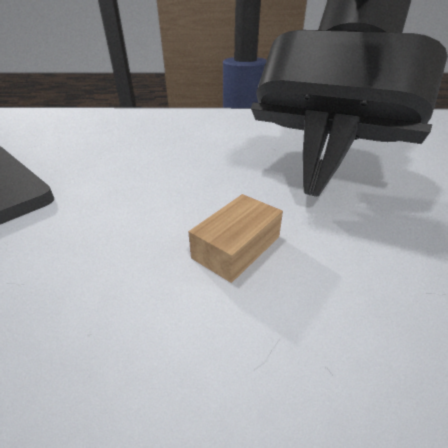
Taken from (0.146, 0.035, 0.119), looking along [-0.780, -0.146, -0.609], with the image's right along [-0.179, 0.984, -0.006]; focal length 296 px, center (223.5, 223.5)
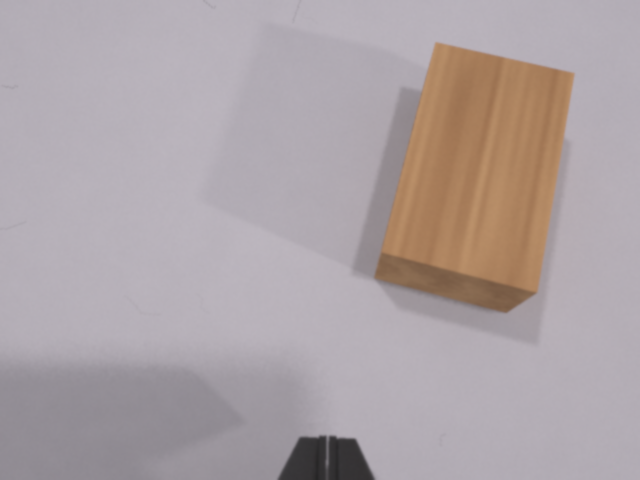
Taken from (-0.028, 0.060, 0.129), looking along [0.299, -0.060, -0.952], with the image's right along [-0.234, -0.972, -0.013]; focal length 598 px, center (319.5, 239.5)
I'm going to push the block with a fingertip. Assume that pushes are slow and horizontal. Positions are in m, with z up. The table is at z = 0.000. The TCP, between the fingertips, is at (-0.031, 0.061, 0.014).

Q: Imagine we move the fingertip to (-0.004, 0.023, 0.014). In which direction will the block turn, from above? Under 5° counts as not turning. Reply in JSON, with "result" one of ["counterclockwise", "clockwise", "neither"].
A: {"result": "counterclockwise"}

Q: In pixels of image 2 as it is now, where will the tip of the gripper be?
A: (477, 263)

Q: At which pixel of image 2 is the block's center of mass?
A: (471, 178)

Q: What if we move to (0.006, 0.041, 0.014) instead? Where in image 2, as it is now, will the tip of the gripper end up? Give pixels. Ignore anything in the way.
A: (378, 237)
